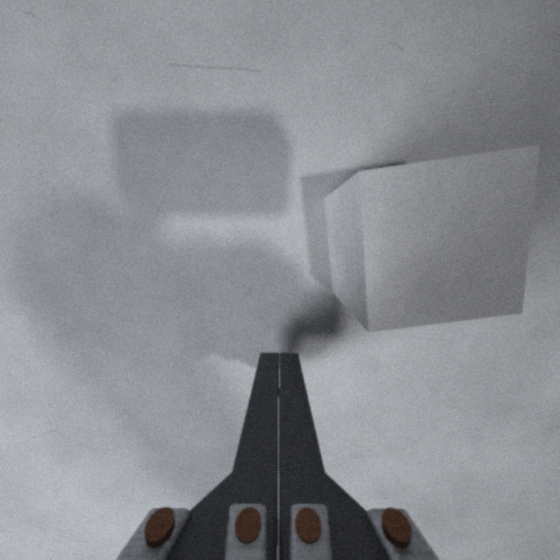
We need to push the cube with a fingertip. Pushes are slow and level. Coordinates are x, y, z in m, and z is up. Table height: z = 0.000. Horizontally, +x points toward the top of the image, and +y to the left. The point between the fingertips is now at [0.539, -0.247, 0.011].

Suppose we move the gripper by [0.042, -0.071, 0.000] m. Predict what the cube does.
It slides, and turns counterclockwise by about 20° (seen from above).
